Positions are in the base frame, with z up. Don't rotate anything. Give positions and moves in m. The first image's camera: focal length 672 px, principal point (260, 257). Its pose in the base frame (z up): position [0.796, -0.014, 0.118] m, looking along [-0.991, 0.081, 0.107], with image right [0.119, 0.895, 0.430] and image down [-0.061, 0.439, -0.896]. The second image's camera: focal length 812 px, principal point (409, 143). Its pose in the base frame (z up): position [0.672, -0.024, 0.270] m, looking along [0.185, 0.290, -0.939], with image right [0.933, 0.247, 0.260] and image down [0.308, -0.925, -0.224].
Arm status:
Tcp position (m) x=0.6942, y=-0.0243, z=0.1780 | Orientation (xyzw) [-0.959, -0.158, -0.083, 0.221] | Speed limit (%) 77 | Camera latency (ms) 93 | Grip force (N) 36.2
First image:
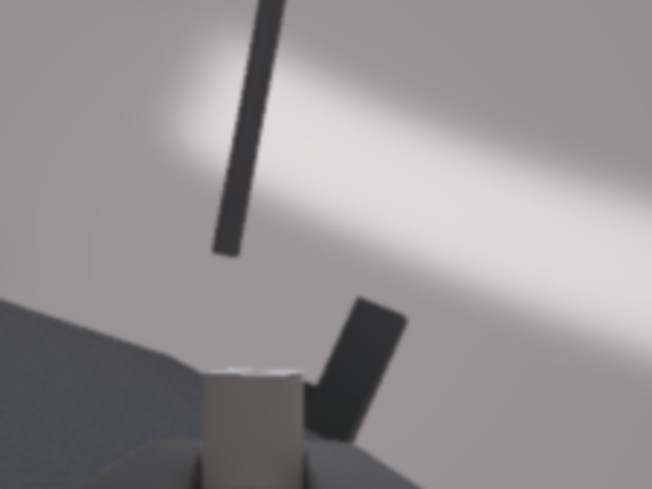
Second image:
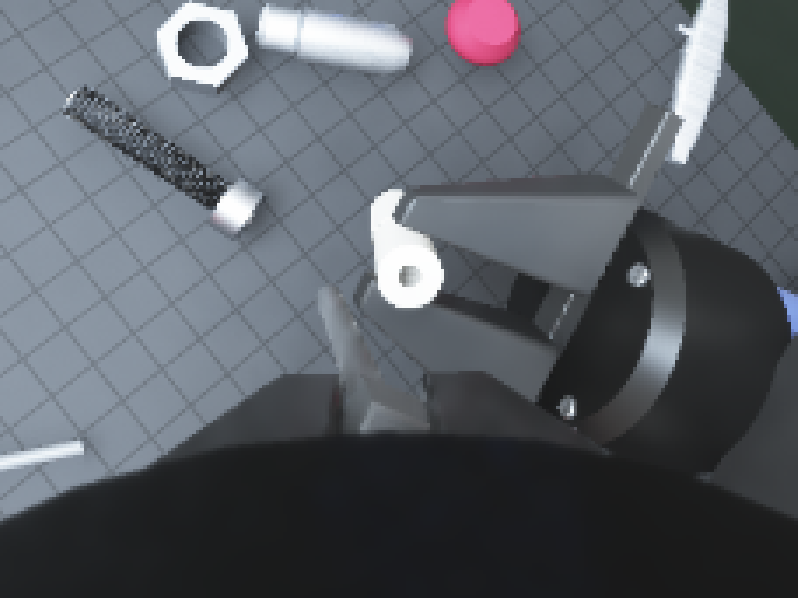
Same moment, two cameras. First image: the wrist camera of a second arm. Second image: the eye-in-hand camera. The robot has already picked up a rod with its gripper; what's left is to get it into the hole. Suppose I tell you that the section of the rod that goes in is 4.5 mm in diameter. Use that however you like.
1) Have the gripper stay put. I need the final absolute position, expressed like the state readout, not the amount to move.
x=0.6942, y=-0.0243, z=0.1780
